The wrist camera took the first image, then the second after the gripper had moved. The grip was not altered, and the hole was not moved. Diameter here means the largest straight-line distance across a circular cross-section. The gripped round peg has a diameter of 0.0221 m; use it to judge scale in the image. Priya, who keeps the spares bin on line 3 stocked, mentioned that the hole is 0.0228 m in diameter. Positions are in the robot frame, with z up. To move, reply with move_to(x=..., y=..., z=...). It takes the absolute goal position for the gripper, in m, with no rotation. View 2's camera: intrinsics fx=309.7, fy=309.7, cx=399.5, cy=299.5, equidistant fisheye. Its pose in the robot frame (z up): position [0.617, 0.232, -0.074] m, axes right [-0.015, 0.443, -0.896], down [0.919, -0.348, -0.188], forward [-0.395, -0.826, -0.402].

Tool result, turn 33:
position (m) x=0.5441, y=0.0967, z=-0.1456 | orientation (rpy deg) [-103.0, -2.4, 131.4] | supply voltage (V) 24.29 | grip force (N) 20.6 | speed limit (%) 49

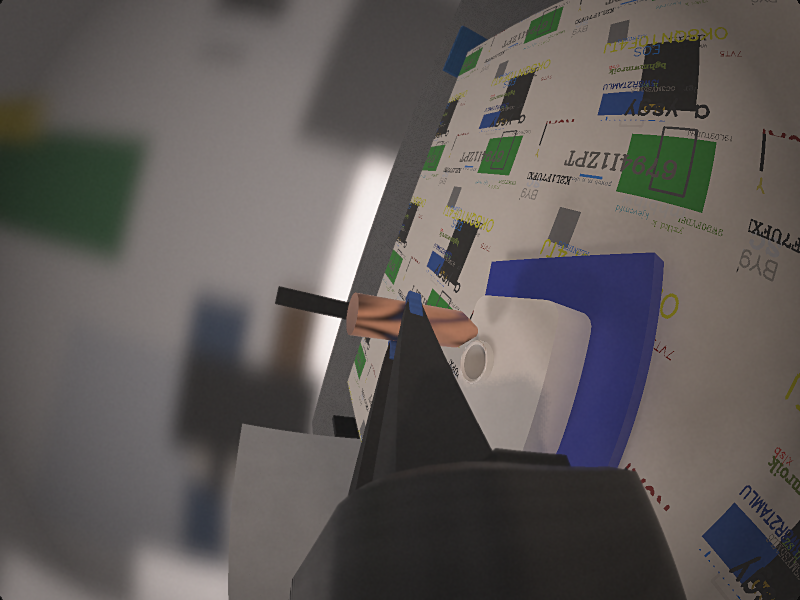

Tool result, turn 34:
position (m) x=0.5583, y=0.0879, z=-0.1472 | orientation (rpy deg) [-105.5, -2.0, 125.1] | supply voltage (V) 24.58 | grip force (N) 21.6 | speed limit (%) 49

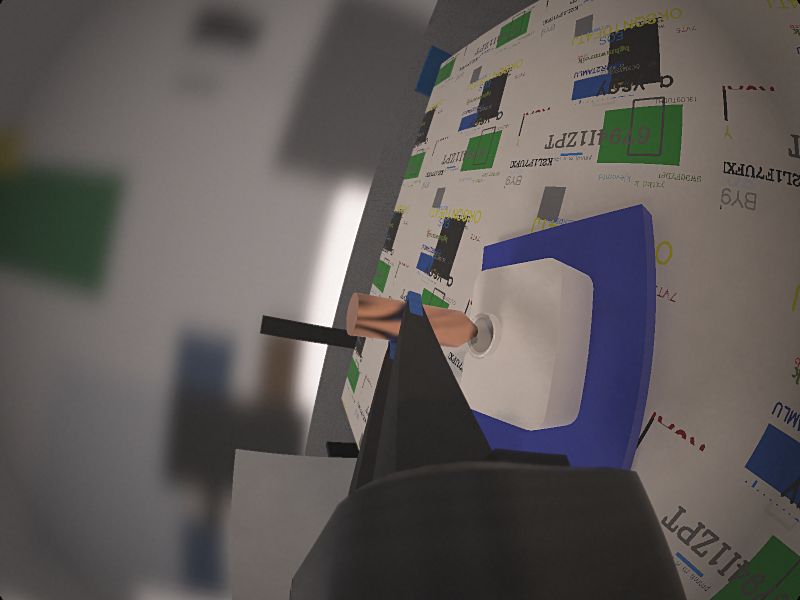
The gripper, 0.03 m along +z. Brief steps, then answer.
Now at x=0.5583, y=0.0879, z=-0.1472
Move by x=0.0000, y=0.0000, z=0.0300
x: 0.5583 + 0.0000 = 0.5583
y: 0.0879 + 0.0000 = 0.0879
z: -0.1472 + 0.0300 = -0.1172
So: move_to(x=0.5583, y=0.0879, z=-0.1172)

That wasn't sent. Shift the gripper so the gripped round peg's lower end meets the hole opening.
move_to(x=0.5590, y=0.0869, z=-0.1523)
